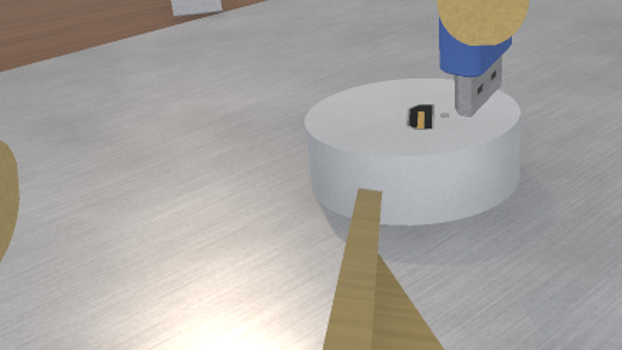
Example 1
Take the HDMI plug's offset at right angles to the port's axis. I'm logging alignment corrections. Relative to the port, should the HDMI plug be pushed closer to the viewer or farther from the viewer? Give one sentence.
It should be pushed farther from the viewer.
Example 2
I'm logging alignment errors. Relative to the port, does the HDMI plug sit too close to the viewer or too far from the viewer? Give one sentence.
It sits too close to the viewer.
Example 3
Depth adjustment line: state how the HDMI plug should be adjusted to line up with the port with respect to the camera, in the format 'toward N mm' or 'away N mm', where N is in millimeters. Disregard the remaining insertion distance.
away 21 mm
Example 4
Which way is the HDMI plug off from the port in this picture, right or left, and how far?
Right, 12 mm
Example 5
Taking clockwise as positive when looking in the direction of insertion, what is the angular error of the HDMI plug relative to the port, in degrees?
27°
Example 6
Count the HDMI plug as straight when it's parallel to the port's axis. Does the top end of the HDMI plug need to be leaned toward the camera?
No
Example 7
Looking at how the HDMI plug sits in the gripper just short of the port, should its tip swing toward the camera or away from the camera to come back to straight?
Its tip should swing 8° toward the camera.
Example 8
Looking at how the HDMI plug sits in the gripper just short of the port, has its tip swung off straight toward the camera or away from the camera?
Its tip has swung 8° away from the camera.
